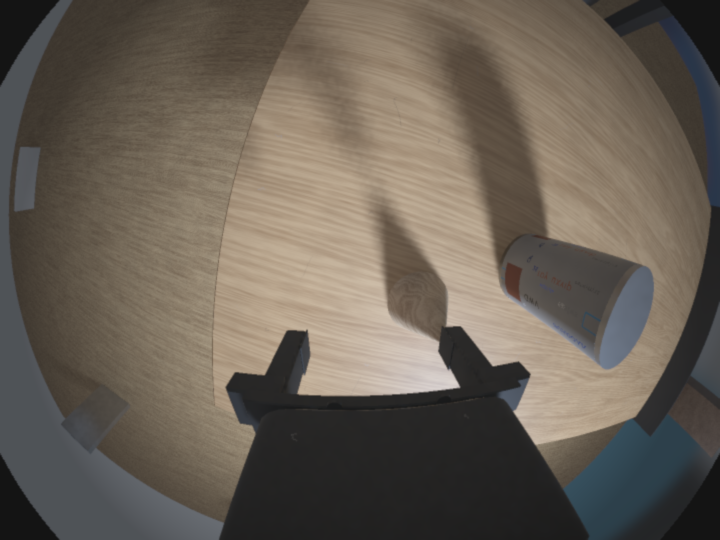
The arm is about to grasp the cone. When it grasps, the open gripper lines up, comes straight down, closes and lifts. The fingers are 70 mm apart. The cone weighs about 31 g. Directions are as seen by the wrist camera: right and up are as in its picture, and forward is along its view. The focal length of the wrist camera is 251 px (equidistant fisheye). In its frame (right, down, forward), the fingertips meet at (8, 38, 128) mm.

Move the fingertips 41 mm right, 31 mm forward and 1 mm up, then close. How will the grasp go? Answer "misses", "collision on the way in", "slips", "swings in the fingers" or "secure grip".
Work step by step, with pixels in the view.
Open fingertips: (382, 327) and (480, 321)
Their height above the table: 48 mm
Way in: clear.
The fingers overlap it by 18 mm from their tips.
Width at the pads: 15 mm
Once gripped, the pads press on it about 20° from head-on.
Weight: about 31 g
Center of mass: (423, 310), 1 mm horizontally from the middle of where it's gripped
The pads can hold that.
Answer: secure grip

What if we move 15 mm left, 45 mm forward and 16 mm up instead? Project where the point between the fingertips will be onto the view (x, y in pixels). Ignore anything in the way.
(350, 301)

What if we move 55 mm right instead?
(473, 337)

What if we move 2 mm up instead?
(375, 337)

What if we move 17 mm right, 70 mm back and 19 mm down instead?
(444, 460)

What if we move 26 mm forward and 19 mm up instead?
(373, 300)

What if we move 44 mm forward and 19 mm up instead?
(372, 298)
